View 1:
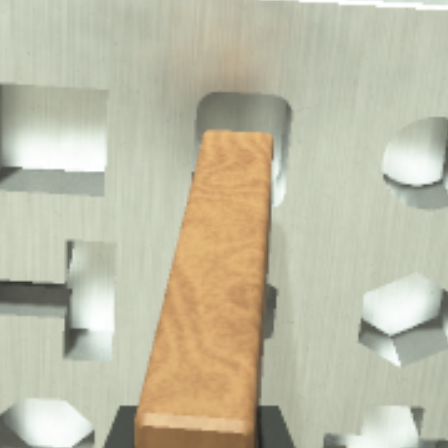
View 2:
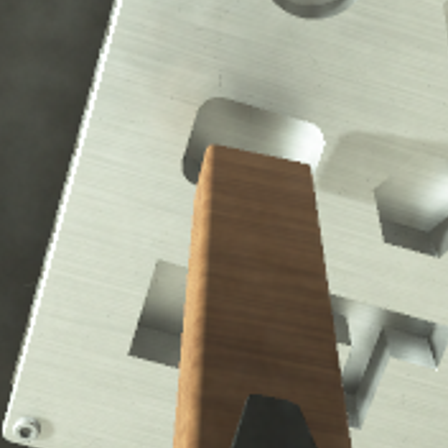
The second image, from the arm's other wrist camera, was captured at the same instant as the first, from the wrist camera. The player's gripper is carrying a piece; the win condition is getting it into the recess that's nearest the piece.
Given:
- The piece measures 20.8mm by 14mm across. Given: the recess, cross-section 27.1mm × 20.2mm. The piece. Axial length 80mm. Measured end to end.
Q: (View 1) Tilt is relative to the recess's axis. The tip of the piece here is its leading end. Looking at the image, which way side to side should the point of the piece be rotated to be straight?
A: Left

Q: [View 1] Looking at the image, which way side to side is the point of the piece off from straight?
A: Right

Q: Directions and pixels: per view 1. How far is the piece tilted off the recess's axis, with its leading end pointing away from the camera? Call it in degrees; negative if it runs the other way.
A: -2

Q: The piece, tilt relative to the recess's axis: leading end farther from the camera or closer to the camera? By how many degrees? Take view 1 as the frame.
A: 2 degrees closer

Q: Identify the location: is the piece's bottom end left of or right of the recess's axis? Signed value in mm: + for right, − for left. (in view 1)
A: -1.2

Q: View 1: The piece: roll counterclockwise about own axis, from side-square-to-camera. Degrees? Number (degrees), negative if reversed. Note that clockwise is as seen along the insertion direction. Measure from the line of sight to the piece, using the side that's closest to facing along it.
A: 6

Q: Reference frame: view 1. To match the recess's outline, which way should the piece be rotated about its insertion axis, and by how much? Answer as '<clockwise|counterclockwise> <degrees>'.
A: clockwise 4

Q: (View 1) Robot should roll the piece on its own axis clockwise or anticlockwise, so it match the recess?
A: clockwise
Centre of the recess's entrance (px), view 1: [241, 152]
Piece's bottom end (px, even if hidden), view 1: [237, 176]
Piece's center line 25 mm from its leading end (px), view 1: [228, 243]
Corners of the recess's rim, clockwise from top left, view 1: [198, 90], [294, 96], [282, 212], [189, 206]
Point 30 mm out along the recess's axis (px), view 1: [248, 219]
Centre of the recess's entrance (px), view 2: [252, 154]
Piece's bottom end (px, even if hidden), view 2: [252, 182]
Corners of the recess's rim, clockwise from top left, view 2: [203, 91], [330, 128], [299, 215], [176, 180]
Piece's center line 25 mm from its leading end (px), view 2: [254, 256]
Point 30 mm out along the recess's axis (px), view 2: [252, 219]
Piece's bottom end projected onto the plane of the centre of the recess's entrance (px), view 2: [252, 160]
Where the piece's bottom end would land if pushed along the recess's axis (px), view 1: [235, 153]
